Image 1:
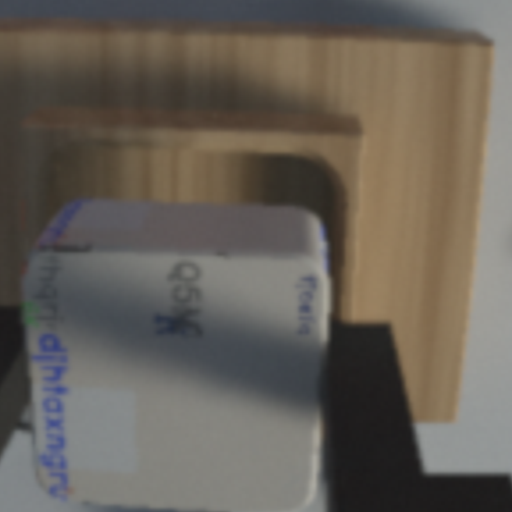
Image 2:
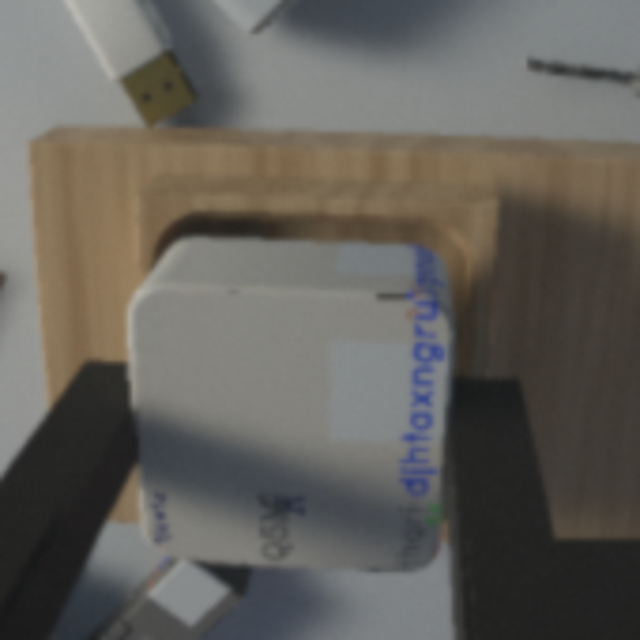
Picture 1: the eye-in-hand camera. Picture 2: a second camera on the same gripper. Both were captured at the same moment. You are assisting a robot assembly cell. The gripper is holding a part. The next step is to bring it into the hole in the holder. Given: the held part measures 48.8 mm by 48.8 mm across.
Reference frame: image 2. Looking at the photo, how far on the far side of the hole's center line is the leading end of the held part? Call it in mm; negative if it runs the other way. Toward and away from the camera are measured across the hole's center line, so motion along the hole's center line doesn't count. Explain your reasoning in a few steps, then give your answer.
Image 2: leading end at (303, 373), hole at (313, 369)
Image 1: leading end at (187, 326), hole at (188, 291)
Let g be the gap along the axis, d the offset away from image 2's camera, and s the offset to the right in image 2
s ≈ -1.4 mm
In image 2 it looks 1.1 mm out along the axis: 0.41 g + 0.91 d + 0.01 s = 1.1
In image 1 it looks 6.3 mm out along the axis: 0.39 g - 0.92 d + 0.02 s = 6.3
Solving: g = 9.3 mm, d = -3.0 mm
Final answer: -3.0
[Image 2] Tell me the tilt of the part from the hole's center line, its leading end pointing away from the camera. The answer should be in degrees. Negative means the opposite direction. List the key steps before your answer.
Leading end at (303, 373)
20 mm back along its center line: (291, 424)
If it were straight, that would be at (291, 424)
The difference has a component of 0.0 px further from the camera
At about 5.6 px/mm, that's 0.0 / 5.6 = 0.0 mm
Its tail end leans asin(0.0 / 20) = 0° that way
Final answer: 0
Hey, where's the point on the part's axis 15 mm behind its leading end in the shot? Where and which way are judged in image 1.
(179, 362)
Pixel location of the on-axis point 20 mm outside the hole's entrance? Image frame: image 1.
(176, 335)
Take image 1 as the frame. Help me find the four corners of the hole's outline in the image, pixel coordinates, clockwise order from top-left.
(42, 148), (339, 157), (323, 421), (54, 407)
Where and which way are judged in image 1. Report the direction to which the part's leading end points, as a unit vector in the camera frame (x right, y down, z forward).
[0.07, -0.27, 0.96]
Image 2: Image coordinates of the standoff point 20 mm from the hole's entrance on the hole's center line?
(302, 417)
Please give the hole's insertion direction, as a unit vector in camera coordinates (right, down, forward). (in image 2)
[0.07, -0.27, 0.96]
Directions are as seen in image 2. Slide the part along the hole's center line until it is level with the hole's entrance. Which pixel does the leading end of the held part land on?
(308, 353)
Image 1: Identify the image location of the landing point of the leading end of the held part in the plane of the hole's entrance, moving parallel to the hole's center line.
(192, 306)
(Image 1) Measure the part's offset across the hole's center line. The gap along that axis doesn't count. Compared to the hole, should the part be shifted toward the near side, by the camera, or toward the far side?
Toward the near side, 2.9 mm.
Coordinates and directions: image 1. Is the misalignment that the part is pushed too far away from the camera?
Yes
